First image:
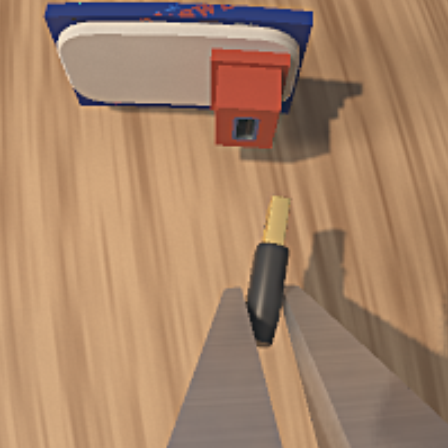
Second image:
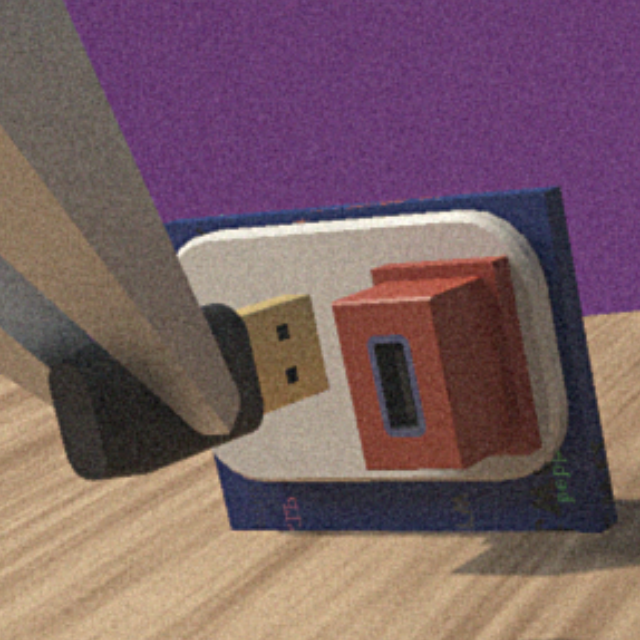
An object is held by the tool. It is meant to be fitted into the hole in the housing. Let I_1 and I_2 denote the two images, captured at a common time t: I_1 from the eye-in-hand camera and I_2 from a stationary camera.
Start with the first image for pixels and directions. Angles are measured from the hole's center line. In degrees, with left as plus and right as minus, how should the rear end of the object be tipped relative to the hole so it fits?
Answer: -7°
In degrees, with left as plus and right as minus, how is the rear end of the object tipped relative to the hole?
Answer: +7°
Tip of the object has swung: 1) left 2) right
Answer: 2
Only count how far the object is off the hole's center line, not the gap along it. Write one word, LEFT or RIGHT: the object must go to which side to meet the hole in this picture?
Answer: LEFT
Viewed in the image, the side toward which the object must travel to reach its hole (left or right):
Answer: Left
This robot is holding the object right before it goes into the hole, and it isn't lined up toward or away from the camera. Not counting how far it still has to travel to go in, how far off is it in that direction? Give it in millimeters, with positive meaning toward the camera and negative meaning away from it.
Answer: +12.0 mm
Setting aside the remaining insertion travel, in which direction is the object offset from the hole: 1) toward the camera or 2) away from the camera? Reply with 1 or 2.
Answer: 1
